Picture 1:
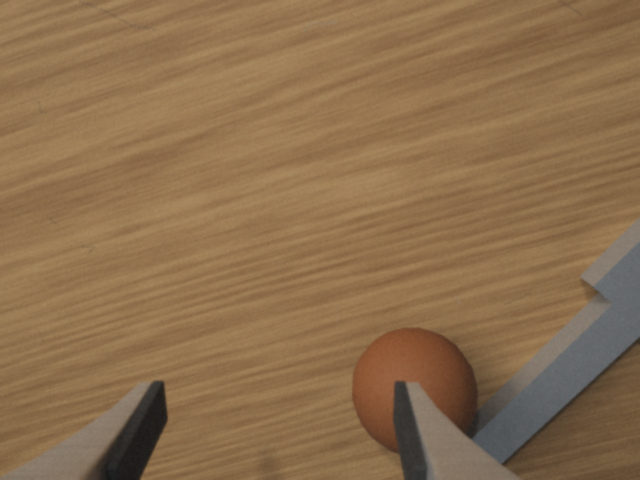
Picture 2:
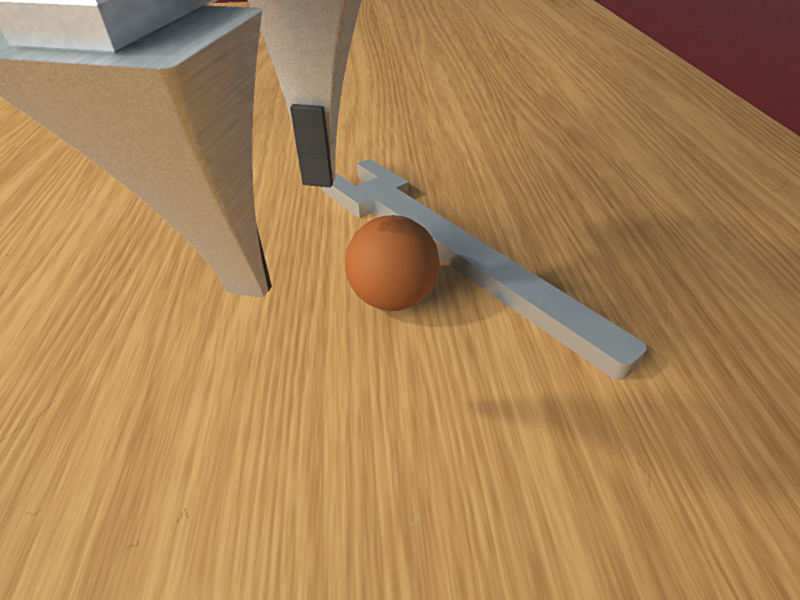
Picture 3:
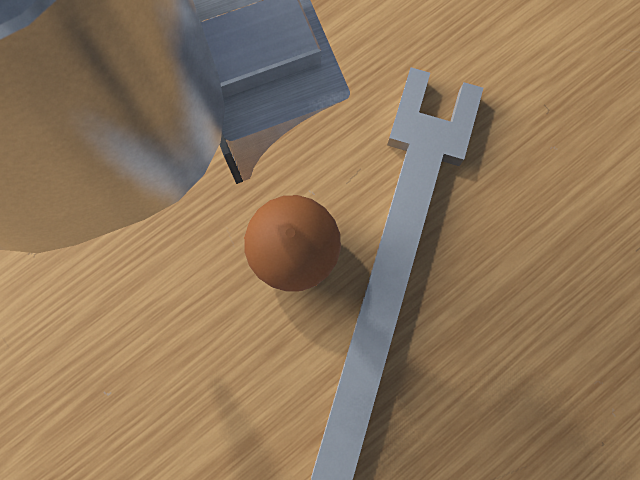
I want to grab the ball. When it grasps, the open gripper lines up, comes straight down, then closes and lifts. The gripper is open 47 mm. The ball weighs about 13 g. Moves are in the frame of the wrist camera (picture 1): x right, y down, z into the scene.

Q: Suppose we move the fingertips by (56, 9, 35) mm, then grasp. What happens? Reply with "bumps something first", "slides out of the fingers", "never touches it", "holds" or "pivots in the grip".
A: bumps something first
